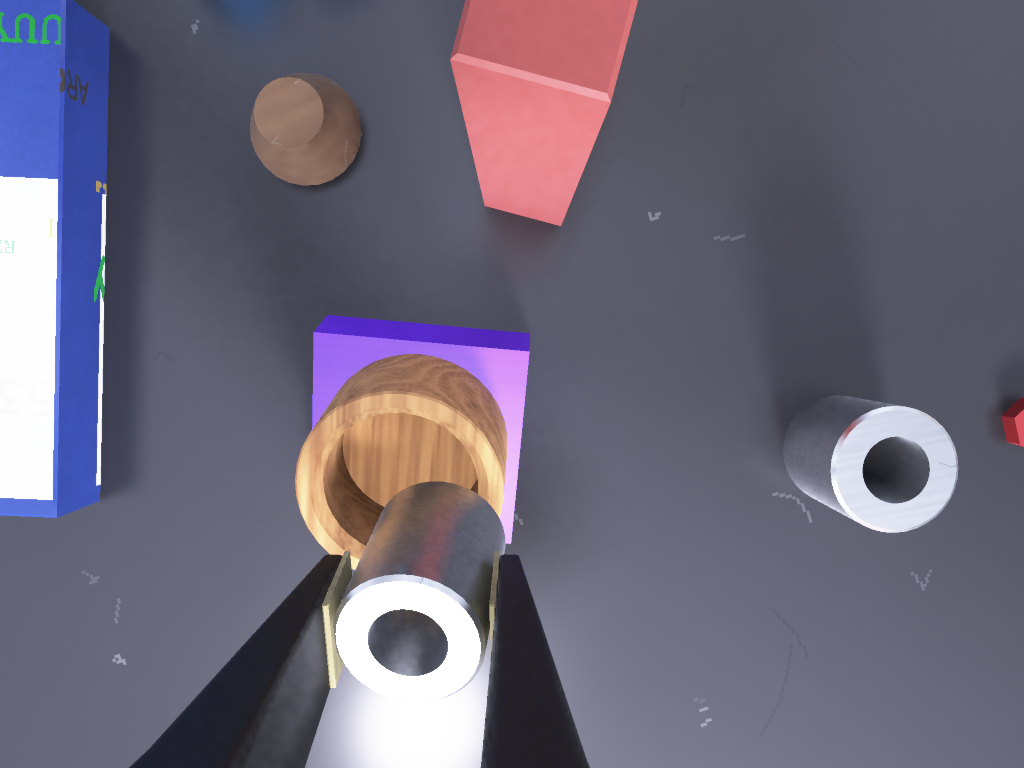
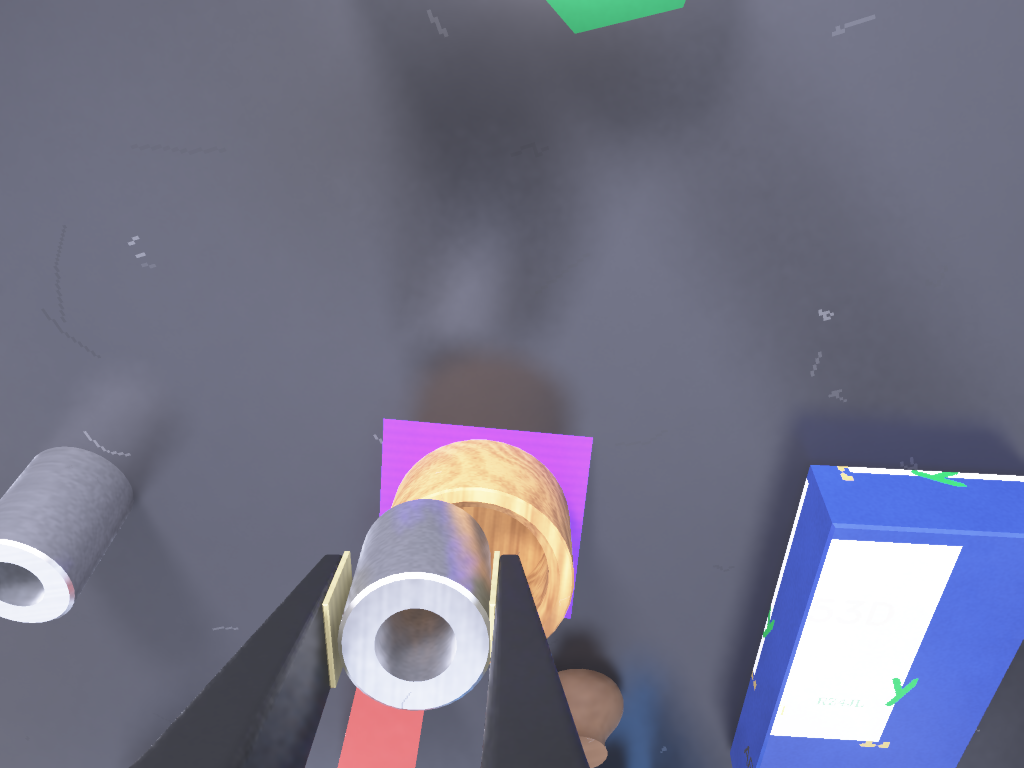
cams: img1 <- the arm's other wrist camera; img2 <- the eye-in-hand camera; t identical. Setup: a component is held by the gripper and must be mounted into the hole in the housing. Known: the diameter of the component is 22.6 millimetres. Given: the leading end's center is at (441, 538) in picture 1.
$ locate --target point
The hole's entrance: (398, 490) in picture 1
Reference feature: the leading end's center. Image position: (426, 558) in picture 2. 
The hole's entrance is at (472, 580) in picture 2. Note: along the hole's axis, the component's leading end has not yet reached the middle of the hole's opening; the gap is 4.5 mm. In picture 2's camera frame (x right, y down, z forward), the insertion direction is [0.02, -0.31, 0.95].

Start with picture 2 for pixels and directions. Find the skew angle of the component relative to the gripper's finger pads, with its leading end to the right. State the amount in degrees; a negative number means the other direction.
-4
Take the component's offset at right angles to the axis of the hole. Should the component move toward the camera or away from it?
away
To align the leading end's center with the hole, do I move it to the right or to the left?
right
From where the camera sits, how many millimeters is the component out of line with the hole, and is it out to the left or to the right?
8.9 mm, to the left
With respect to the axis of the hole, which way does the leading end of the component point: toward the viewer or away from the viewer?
away
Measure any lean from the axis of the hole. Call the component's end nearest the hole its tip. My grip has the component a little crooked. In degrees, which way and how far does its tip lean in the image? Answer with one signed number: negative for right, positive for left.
3°
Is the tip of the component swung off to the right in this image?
No.
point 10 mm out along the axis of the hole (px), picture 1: (389, 516)
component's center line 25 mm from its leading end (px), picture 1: (412, 629)
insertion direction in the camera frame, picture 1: [0.02, -0.31, 0.95]
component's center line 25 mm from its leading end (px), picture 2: (417, 634)
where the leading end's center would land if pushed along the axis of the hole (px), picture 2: (429, 546)
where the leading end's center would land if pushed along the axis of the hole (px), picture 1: (443, 526)
